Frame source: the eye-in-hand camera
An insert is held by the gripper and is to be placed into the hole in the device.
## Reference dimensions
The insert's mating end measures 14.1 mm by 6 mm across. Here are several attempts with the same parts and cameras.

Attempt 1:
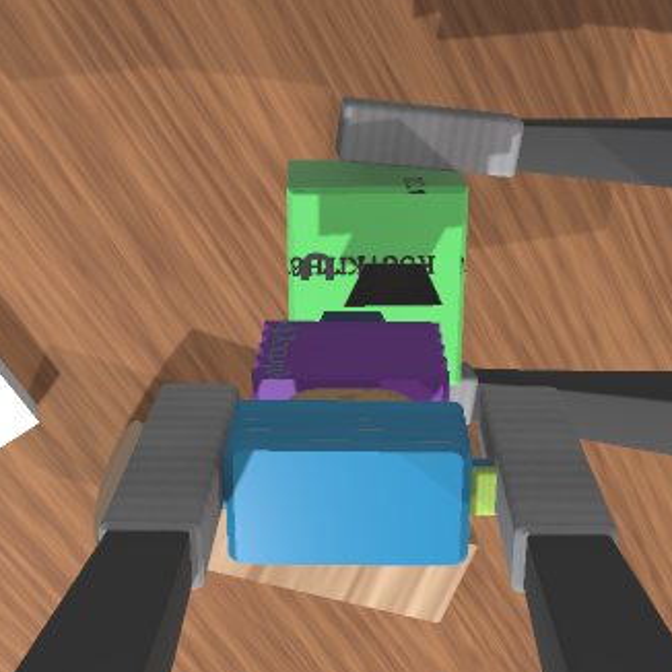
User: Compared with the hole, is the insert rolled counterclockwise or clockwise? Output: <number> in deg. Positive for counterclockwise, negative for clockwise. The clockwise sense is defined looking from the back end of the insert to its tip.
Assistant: 0

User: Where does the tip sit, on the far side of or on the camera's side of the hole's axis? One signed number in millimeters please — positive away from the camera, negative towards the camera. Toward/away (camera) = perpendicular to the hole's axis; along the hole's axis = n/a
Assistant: 1.5

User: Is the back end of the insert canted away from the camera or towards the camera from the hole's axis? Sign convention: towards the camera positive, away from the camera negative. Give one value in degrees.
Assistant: 1
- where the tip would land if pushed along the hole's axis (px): [348, 302]

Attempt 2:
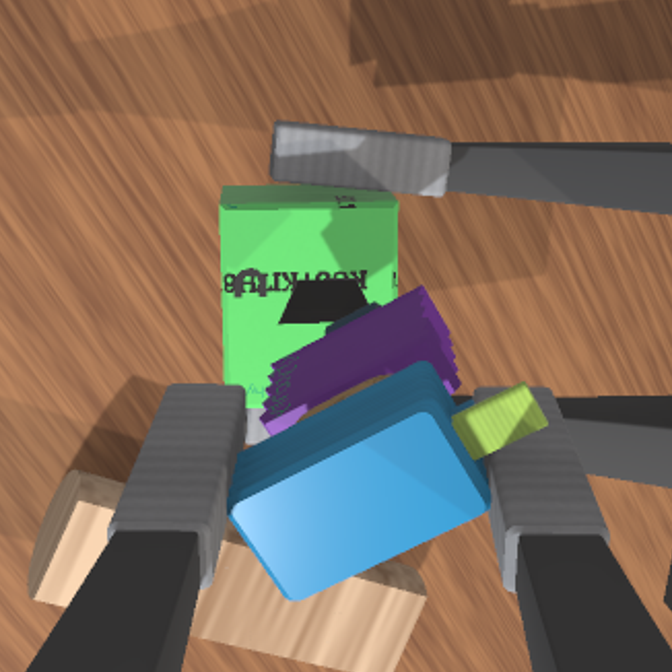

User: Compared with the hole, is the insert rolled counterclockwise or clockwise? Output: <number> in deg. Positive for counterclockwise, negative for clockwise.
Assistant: 30

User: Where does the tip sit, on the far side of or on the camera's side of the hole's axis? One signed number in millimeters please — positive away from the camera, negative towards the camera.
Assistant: 2.3

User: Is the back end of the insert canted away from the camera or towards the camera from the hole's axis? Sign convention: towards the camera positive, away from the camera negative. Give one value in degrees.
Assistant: -4
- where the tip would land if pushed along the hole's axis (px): [352, 307]

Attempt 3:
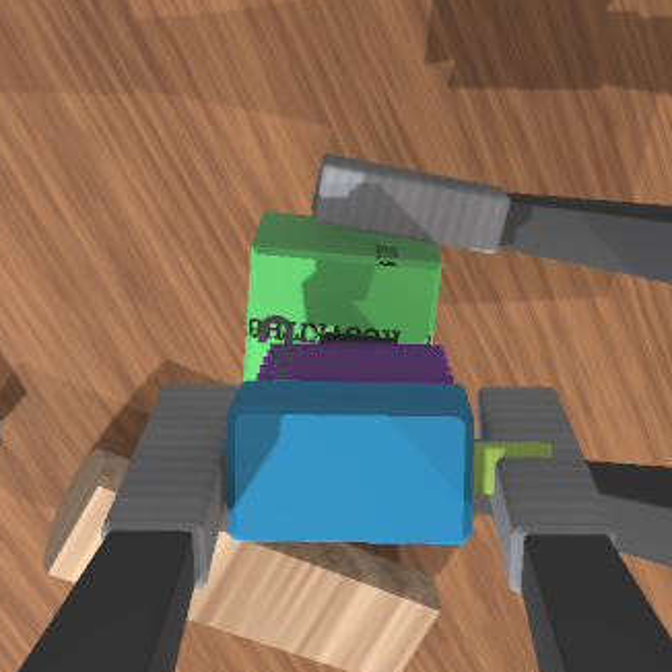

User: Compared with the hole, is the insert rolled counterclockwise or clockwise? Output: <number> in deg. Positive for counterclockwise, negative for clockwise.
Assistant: 5

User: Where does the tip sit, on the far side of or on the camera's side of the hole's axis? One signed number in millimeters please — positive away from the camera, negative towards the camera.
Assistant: -0.2

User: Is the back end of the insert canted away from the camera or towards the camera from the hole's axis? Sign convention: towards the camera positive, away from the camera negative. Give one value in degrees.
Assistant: 10
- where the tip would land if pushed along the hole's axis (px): [357, 355]

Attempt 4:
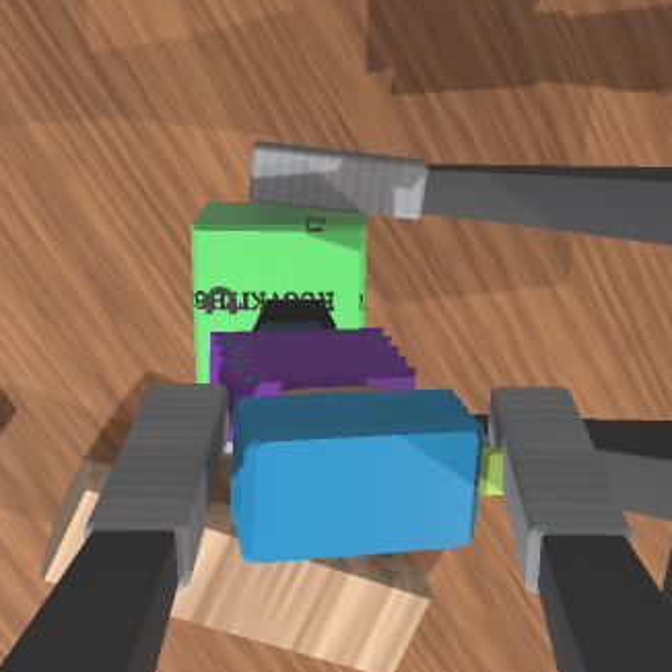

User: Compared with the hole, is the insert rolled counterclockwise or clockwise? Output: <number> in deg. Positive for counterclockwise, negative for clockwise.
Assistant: -3

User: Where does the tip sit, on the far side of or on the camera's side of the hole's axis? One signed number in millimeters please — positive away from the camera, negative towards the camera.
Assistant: -1.9
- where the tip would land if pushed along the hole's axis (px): [295, 309]

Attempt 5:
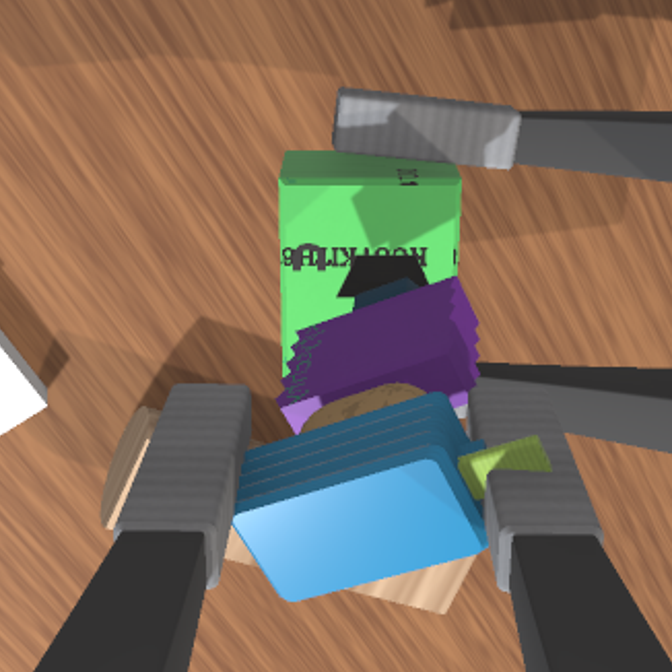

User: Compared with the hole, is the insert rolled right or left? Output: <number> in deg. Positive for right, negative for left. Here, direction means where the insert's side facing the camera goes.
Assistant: -25

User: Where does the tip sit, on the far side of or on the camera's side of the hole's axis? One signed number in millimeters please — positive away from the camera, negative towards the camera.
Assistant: -0.4

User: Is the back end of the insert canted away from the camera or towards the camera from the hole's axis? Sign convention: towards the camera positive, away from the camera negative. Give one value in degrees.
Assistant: -8
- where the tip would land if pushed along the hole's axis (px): [386, 274]

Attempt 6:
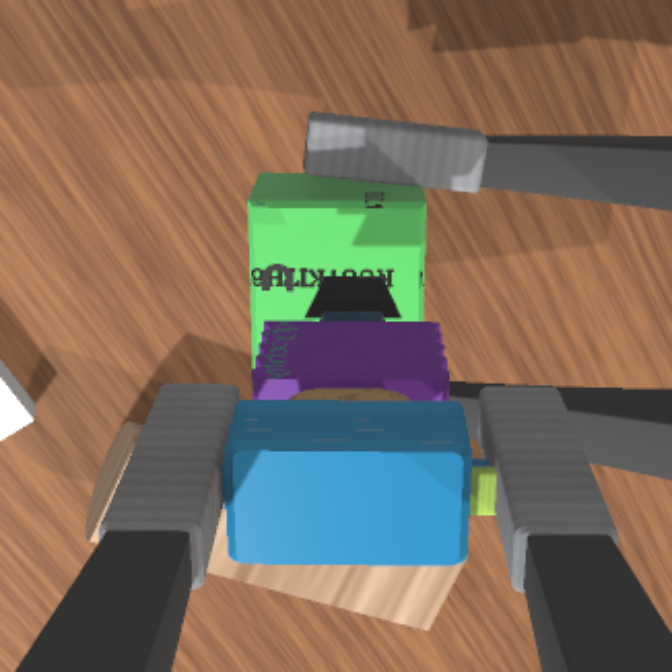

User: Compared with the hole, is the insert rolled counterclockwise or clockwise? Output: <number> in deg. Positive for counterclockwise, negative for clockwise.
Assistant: 0

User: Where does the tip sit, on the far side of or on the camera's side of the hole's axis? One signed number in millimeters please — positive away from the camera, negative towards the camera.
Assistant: 0.0

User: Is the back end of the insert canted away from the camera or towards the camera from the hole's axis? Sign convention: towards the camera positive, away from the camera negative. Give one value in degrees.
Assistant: 0
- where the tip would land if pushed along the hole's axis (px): [353, 297]

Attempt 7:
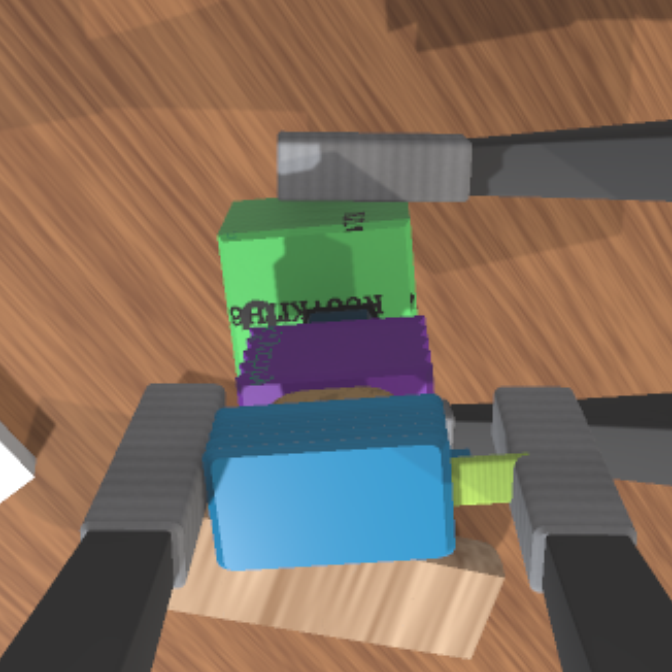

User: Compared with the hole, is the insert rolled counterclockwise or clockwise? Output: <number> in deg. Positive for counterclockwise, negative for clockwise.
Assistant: -1

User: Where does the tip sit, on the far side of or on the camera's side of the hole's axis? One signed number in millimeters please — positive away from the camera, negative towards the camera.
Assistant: 0.0

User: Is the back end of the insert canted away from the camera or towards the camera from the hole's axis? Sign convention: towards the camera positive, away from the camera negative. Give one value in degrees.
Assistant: 0
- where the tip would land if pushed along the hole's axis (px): [340, 328]

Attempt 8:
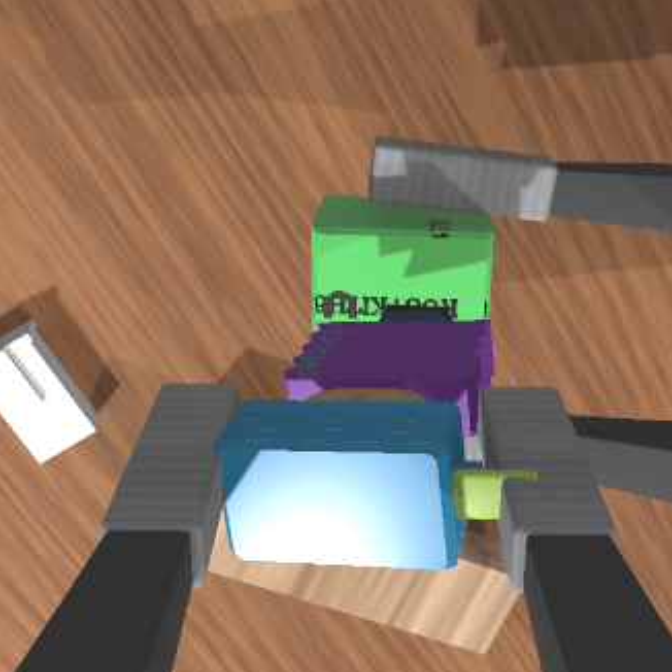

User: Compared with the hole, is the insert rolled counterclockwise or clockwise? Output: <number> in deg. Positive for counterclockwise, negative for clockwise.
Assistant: 7

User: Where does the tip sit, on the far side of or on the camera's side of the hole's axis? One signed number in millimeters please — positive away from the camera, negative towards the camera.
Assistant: -4.0

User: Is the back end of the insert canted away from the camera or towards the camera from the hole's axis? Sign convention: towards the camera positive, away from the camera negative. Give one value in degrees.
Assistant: -1
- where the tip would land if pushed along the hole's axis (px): [415, 303]
